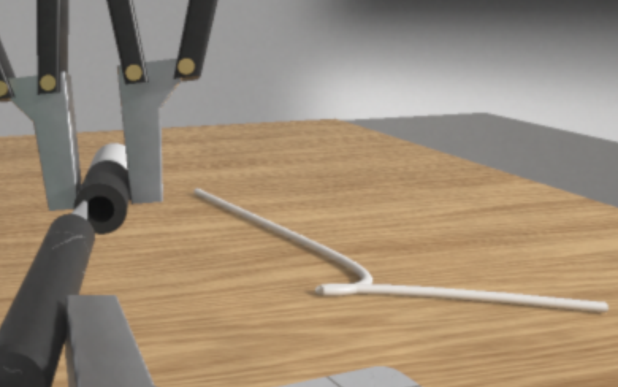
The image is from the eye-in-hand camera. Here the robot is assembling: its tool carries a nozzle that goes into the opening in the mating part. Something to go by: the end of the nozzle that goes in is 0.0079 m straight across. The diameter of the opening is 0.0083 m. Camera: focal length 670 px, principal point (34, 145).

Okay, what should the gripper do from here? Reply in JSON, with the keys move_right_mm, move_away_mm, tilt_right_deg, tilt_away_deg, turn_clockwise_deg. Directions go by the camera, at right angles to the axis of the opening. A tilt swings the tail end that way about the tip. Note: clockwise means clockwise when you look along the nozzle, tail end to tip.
{"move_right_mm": 4.9, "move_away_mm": 0.0, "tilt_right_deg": 0, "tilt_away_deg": 0, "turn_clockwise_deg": 0}

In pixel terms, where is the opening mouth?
(100, 209)

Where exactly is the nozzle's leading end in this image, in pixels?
(84, 203)

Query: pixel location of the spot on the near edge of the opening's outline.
(104, 196)

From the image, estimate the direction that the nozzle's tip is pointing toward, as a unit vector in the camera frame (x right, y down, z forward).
[0.19, -0.23, 0.95]

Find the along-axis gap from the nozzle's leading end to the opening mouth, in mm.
0.2

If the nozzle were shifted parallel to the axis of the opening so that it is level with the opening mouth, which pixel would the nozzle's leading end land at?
(84, 203)

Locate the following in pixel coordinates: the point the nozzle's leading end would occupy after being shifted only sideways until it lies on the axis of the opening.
(100, 209)

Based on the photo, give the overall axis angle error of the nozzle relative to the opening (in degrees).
0.0
